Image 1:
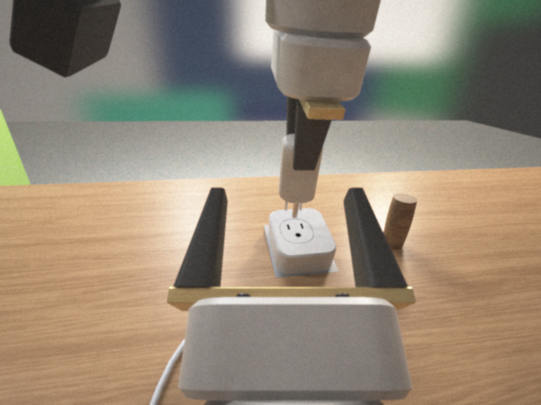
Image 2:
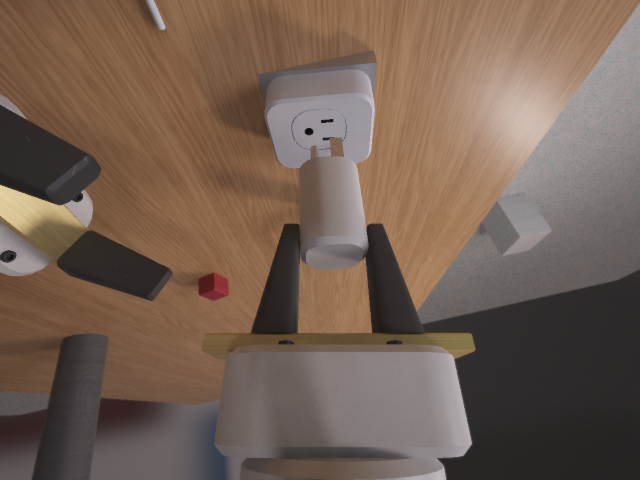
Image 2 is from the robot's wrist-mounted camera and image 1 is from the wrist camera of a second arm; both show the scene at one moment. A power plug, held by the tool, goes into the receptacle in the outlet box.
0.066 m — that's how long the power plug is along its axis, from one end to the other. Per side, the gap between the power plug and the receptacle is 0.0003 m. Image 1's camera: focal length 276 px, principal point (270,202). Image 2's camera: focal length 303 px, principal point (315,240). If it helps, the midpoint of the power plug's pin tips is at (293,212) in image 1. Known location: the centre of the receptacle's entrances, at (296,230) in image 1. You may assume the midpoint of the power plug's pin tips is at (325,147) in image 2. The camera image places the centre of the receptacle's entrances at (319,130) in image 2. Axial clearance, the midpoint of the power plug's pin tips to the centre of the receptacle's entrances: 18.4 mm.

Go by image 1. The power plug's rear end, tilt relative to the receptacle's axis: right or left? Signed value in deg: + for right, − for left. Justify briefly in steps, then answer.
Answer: Tip at (293,212)
30 mm back along its center line: (297,183)
If it were straight, that would be at (297,183)
The difference has a component of 0.4 px left
At about 1.26 px/mm, that's 0.4 / 1.26 = 0.3 mm
Its rear end leans asin(0.3 / 30) = 1° that way, so its tip points right
=> -1
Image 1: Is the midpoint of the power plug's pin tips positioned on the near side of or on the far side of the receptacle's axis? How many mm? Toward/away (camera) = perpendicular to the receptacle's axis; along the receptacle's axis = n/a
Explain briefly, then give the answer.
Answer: Image 1: tip at (293,212), receptacle at (296,230)
Image 2: tip at (325,147), receptacle at (319,130)
Let g be the gap along the axis, d the offset away from image 1's camera, and s the offset to the right in image 1
s ≈ -5.0 mm
In image 1 it looks 14.8 mm out along the axis: 0.74 g + 0.68 d + 0.01 s = 14.8
In image 2 it looks 3.2 mm across the axis (right is positive): 0.96 d - 0.28 s = 3.2
Solving: g = 18.3 mm, d = 1.9 mm
=> 1.9 mm to the far side
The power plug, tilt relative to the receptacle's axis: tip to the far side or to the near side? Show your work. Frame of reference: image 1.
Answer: Tip at (293,212)
30 mm back along its center line: (297,183)
If it were straight, that would be at (297,183)
The difference has a component of 0.6 px to the far side
At about 0.68 px/mm, that's 0.6 / 0.68 = 0.9 mm
Its rear end leans asin(0.9 / 30) = 2° that way, so its tip points to the near side
=> Near side
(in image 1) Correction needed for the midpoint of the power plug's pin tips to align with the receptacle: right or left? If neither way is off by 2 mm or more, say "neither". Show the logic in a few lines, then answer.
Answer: Tip at (293,212), receptacle at (296,230)
Gap along the axis ≈ 18.4 mm
Pushed straight in, it lands at (291,228)
Its miss has a component of 5.6 px left
Scale that way ≈ 1.11 px/mm
Offset = 5.6 / 1.11 = 5.0 mm
=> Right
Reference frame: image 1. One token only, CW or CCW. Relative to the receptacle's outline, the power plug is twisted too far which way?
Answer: CW
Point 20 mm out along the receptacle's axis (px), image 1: (299,213)
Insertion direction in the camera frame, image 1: [-0.06, 0.79, 0.61]
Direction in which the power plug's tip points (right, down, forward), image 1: [-0.05, 0.81, 0.59]
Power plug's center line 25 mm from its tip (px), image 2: (328,183)
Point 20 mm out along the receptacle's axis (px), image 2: (319,155)
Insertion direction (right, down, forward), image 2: [-0.01, -0.87, 0.50]
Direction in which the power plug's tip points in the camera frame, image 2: [-0.04, -0.86, 0.50]
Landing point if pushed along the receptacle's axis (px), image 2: (324,124)
